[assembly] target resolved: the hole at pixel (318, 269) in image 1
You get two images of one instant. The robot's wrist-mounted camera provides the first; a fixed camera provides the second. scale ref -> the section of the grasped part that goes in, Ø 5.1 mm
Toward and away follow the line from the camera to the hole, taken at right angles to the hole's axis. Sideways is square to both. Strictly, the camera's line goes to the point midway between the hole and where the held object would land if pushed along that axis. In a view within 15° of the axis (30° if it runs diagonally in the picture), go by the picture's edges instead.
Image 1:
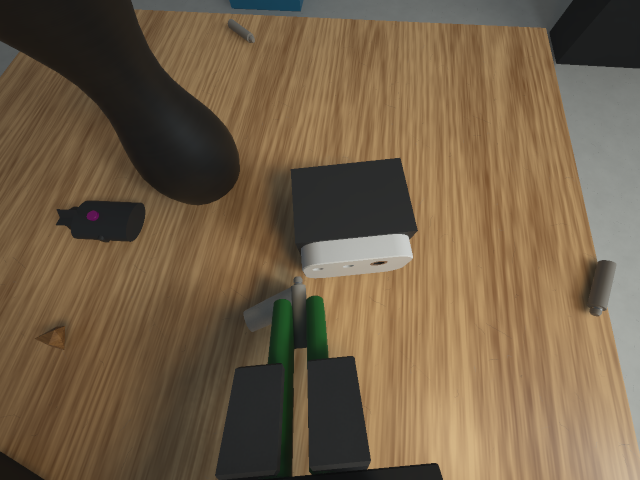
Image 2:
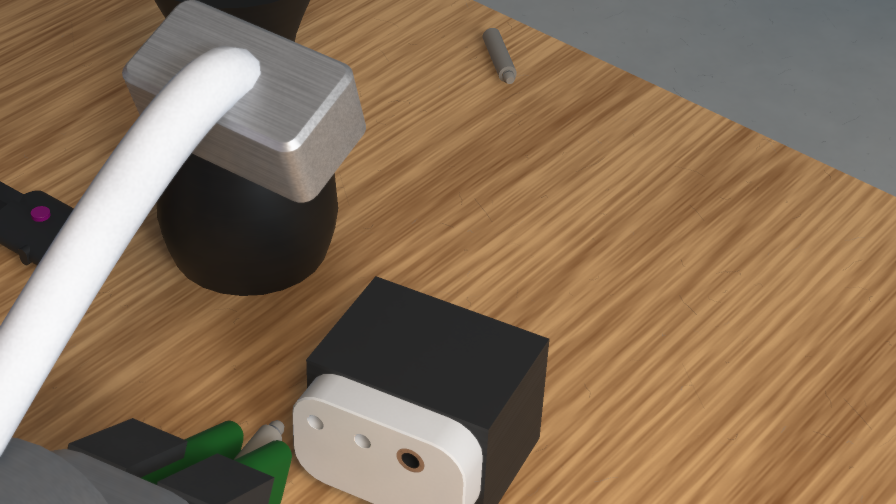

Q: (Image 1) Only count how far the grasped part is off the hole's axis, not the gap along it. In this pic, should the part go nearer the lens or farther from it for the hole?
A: Nearer
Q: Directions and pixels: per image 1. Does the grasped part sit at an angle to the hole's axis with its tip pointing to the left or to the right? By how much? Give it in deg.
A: 0°
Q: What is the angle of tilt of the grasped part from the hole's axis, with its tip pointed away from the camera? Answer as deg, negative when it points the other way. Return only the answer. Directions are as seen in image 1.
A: 1
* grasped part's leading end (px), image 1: (297, 277)
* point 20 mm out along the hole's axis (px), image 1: (321, 306)
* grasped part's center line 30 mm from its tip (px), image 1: (301, 333)
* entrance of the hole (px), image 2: (315, 422)
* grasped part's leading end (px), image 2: (279, 424)
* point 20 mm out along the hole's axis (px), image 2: (282, 464)
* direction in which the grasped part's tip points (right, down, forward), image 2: [0.44, -0.55, 0.71]
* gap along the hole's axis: 2.1 mm
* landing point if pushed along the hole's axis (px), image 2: (282, 420)
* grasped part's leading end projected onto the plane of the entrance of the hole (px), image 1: (297, 273)
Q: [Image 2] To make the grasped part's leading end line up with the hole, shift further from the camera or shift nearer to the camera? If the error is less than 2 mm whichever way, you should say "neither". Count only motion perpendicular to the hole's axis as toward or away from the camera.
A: nearer
